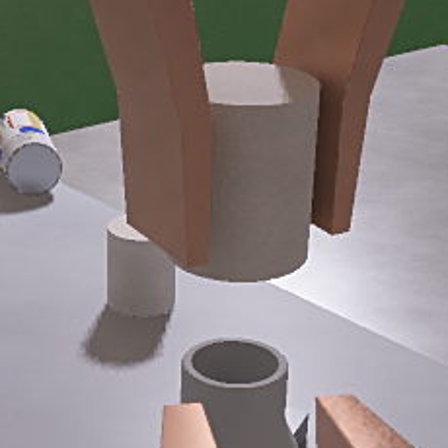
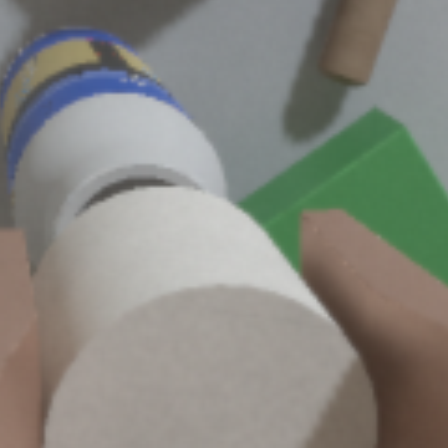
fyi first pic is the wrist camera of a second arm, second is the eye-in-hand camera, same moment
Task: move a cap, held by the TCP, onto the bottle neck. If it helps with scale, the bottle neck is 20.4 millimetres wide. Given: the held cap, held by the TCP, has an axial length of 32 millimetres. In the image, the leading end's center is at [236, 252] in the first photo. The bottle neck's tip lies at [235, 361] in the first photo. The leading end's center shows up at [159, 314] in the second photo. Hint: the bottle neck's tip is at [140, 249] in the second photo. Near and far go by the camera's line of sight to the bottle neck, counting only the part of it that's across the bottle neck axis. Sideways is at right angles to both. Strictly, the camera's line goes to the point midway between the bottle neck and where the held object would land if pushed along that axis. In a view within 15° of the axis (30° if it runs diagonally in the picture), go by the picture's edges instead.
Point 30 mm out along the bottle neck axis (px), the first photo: [242, 215]
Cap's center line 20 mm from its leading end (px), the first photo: [241, 147]
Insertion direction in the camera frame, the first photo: [-0.02, 0.90, 0.44]
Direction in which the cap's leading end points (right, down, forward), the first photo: [-0.02, 0.90, 0.44]
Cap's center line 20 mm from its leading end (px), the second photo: [190, 389]
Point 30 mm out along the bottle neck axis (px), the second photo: [178, 336]
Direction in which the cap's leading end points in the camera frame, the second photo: [-0.07, -0.17, 0.98]
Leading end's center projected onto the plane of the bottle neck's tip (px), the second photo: [133, 250]
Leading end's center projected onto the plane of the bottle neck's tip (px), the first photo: [231, 363]
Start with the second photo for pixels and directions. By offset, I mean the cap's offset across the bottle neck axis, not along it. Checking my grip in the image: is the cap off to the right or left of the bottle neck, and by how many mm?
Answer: Left, 0.8 mm
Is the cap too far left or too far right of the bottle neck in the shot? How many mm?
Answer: Left, 0.8 mm
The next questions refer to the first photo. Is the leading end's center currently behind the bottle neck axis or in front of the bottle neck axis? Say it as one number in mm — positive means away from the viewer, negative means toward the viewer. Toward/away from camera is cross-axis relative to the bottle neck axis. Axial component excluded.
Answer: -0.5
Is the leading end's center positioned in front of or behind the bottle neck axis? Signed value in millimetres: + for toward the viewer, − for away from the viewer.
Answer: 0.5
